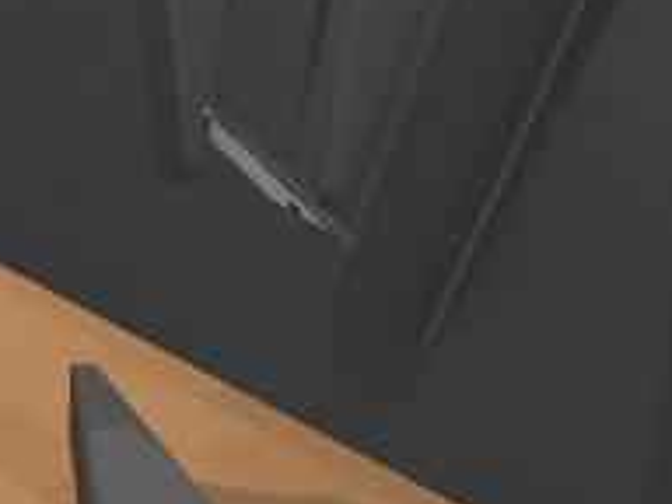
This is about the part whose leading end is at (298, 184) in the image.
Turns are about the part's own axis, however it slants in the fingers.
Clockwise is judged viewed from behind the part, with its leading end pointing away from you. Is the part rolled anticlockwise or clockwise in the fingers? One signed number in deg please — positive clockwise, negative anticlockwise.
-28
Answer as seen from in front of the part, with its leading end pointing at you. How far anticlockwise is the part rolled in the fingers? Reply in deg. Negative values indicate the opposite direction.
-28
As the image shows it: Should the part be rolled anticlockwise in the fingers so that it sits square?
yes
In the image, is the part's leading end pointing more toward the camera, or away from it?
toward
